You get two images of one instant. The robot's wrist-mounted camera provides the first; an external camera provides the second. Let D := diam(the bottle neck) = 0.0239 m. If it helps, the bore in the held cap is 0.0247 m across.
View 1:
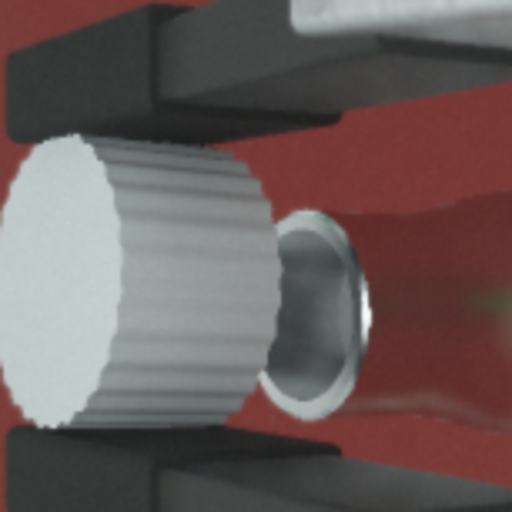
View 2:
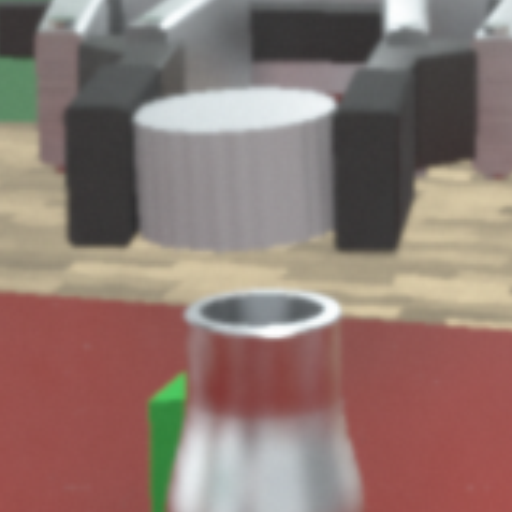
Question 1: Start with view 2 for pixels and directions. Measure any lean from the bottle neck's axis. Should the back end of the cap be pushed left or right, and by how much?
Right, 2.9°

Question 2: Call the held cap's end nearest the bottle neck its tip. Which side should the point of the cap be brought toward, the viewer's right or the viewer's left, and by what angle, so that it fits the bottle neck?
The viewer's left, 2.9°

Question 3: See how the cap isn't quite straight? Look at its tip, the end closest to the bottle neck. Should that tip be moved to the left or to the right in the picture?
Left

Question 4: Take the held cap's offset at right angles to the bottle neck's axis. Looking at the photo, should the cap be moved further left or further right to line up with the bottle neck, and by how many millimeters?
Further right, 3.0 mm
